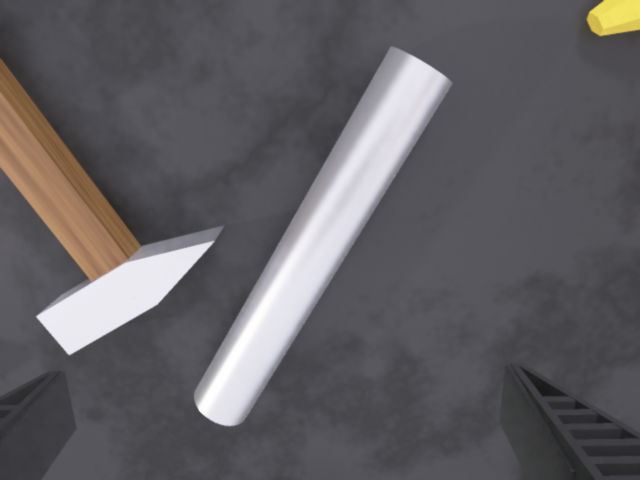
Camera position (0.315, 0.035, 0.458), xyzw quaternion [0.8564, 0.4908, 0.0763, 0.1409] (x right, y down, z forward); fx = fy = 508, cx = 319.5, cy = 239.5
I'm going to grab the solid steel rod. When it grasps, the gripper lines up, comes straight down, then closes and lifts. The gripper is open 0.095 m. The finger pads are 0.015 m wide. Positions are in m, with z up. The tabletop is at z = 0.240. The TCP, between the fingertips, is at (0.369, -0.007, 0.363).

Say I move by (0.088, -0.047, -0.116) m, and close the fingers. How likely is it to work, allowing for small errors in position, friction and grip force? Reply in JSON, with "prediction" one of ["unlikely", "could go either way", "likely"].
{"prediction": "unlikely"}

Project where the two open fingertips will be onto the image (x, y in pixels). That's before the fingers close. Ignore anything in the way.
(219, 426) and (409, 423)

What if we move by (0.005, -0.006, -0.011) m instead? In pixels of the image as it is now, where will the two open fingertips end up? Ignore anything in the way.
(86, 396) and (473, 390)

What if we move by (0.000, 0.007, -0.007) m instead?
(107, 369) and (517, 362)

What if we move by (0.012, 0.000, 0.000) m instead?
(105, 439) and (523, 433)
